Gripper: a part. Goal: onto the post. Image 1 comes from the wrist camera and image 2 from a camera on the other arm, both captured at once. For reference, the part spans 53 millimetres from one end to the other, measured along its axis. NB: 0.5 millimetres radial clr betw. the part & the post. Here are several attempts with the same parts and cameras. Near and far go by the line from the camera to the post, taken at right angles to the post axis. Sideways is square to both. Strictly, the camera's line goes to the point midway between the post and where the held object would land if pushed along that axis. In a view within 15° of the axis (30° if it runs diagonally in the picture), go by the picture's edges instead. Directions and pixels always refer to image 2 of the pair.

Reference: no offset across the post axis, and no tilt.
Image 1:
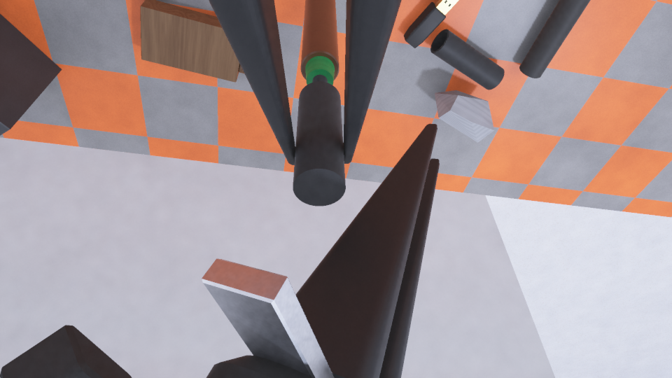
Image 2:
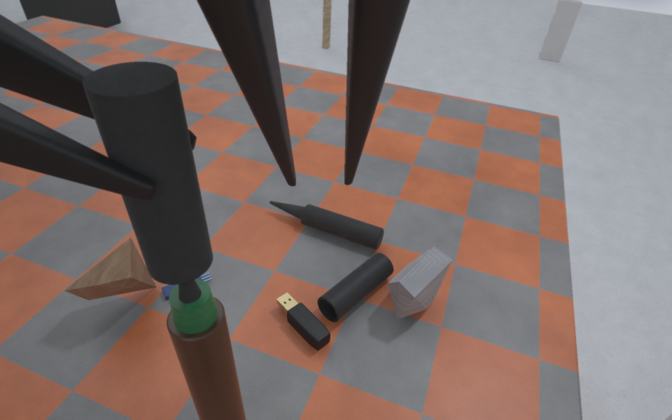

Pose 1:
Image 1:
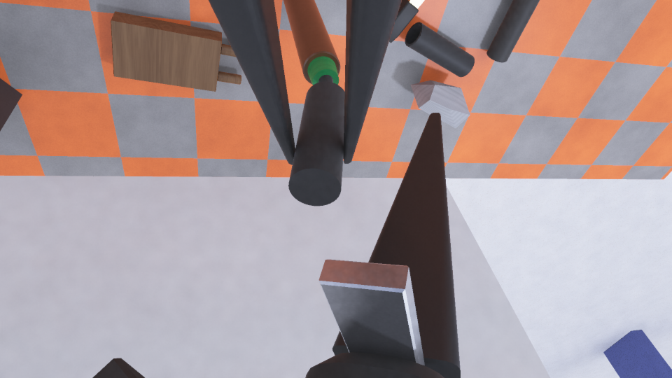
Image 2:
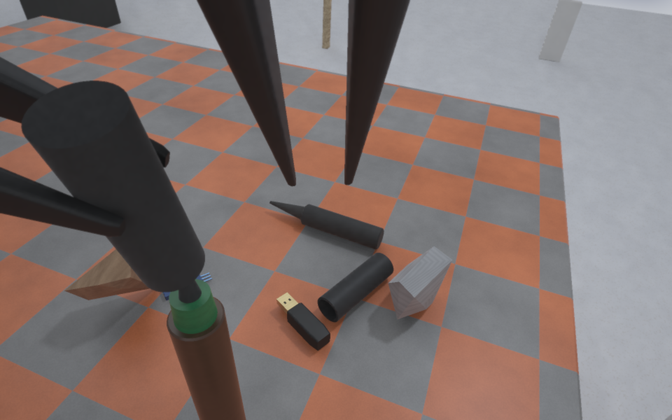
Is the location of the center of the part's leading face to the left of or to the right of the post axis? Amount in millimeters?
2.1 mm left
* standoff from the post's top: 8.7 mm

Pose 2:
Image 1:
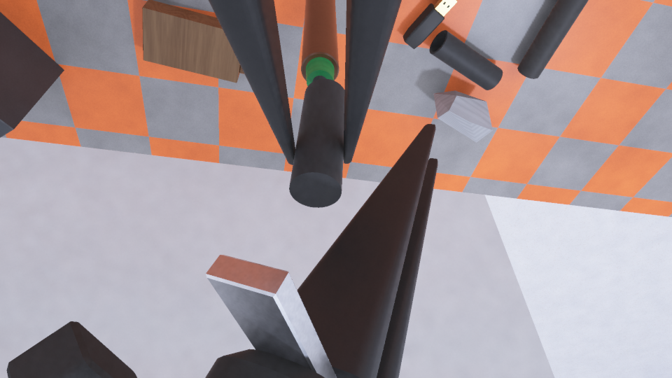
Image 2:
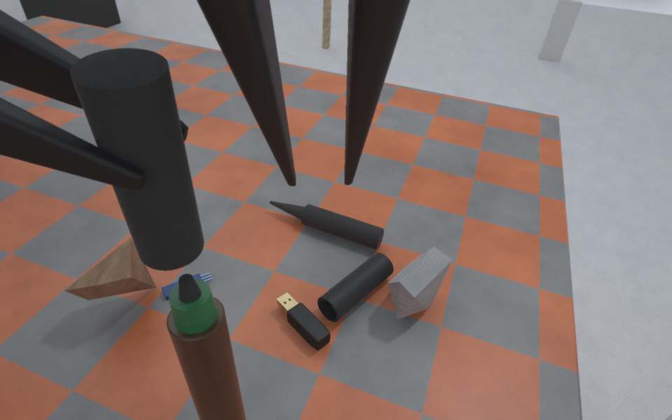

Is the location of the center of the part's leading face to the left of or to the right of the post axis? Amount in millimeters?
1.2 mm left
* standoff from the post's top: 10.0 mm

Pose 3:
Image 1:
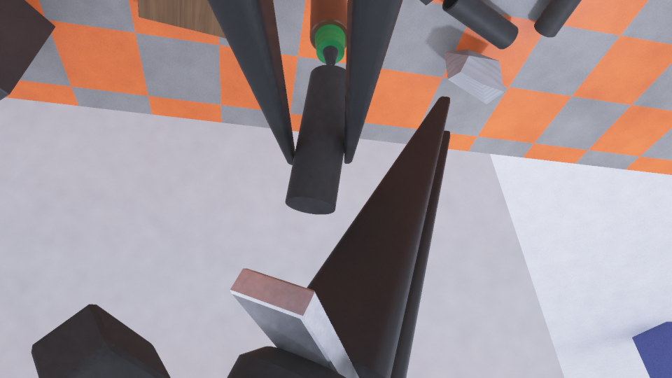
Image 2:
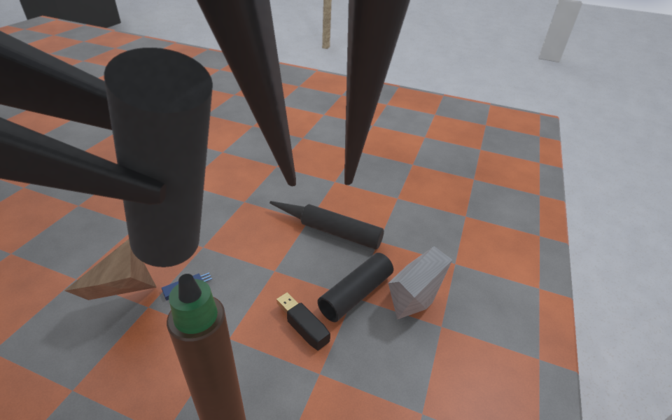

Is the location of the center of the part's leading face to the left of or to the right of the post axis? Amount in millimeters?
2.3 mm left
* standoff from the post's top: 14.7 mm

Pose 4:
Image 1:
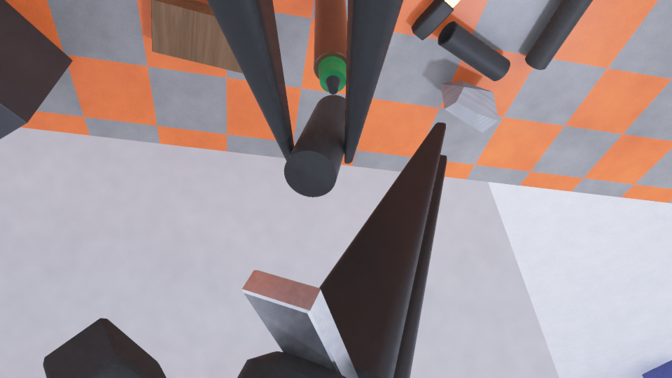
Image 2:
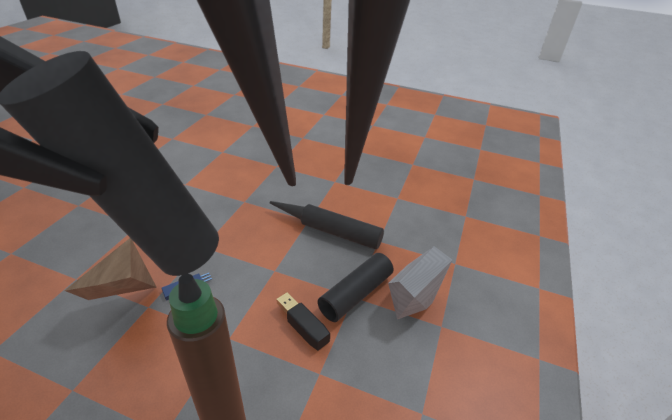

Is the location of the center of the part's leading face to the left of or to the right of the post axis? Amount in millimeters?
2.9 mm right
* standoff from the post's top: 12.5 mm
